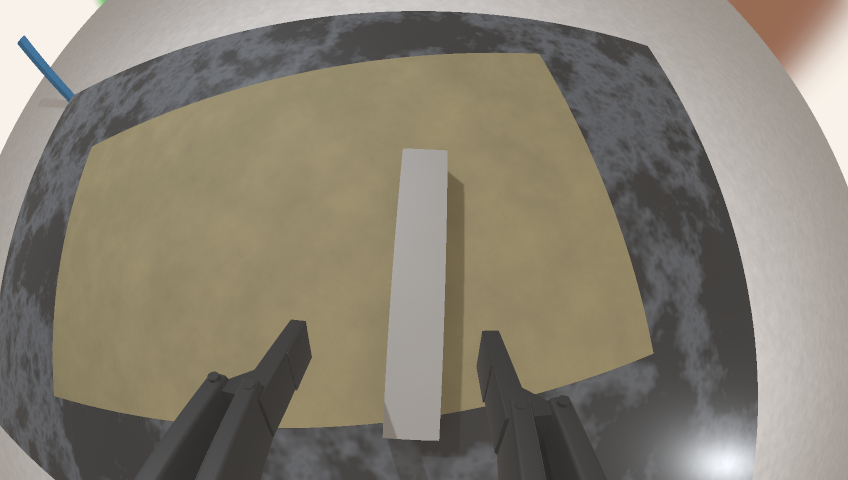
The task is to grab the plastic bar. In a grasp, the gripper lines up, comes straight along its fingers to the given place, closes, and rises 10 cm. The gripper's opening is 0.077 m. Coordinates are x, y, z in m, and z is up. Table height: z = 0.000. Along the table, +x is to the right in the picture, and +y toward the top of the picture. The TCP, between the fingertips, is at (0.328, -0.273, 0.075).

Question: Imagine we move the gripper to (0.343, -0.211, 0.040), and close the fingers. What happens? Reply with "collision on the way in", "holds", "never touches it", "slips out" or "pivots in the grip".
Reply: never touches it

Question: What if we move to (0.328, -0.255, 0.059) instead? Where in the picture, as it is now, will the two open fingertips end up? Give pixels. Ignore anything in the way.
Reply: (320, 308) and (472, 316)

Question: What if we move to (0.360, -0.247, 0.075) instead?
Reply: (378, 288) and (541, 293)
